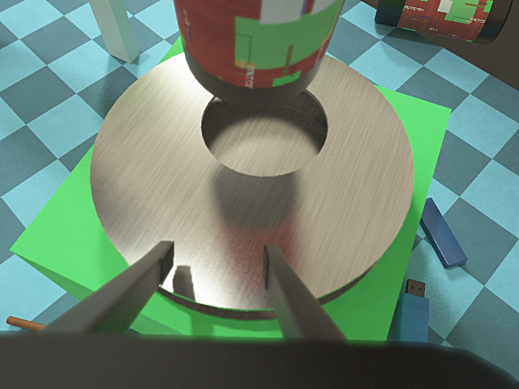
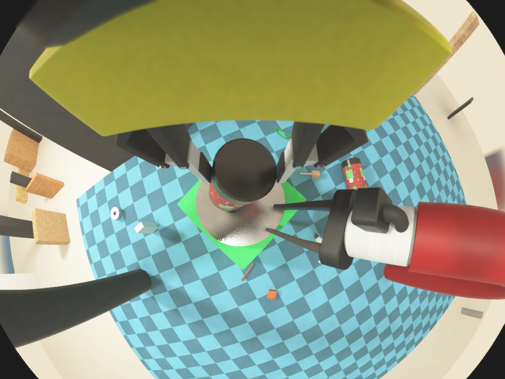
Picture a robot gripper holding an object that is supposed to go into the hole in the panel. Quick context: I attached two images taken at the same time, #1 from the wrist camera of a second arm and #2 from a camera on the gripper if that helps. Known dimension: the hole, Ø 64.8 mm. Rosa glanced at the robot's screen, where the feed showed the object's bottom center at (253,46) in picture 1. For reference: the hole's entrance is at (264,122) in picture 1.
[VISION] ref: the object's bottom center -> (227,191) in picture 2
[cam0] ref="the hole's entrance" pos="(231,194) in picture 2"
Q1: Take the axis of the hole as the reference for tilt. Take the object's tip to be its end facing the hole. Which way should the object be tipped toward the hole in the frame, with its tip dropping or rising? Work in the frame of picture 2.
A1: dropping

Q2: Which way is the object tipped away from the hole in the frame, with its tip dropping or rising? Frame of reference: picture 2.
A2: rising

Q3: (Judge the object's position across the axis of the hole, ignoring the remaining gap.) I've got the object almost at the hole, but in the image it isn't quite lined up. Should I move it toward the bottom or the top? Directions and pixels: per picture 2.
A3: top

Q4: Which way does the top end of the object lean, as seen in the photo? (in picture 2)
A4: Right

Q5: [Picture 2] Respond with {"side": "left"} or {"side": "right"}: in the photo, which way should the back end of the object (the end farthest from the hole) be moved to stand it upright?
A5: {"side": "left"}

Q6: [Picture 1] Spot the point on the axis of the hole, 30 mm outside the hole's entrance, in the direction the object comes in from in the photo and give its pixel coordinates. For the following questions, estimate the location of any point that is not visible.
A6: (265,79)

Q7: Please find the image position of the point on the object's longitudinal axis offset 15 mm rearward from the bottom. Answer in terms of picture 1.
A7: (255,22)

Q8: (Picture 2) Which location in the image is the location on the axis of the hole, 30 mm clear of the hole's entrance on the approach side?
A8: (229,190)

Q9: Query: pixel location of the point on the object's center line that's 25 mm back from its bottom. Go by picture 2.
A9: (230,188)

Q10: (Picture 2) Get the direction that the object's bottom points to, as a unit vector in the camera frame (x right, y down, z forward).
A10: [-0.27, 0.18, 0.95]

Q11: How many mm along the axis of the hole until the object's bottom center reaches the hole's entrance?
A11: 49.7 mm

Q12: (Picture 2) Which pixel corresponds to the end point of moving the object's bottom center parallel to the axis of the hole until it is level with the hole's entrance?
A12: (231,197)

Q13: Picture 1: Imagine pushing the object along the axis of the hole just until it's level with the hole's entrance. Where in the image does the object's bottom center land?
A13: (254,125)
